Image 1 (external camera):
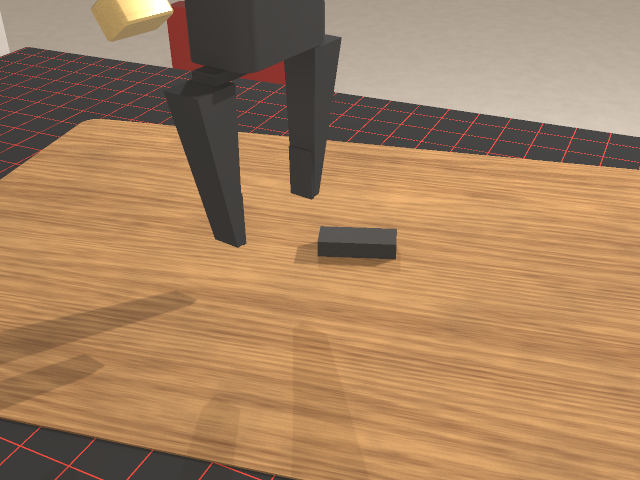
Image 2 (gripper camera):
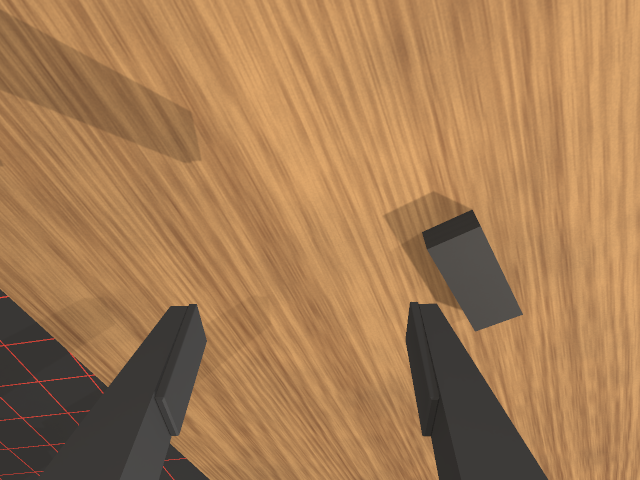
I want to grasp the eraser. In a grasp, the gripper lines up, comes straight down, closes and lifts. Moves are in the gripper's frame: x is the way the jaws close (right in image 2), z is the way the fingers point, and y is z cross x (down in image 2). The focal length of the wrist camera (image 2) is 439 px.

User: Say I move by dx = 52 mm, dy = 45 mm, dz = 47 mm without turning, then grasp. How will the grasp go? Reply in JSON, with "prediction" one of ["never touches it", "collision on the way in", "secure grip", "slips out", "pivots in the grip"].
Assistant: {"prediction": "collision on the way in"}

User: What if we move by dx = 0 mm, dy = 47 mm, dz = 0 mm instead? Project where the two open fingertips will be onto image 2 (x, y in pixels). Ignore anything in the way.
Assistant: (226, 409) and (396, 409)

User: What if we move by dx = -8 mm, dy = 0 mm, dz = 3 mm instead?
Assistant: (180, 316) and (381, 314)
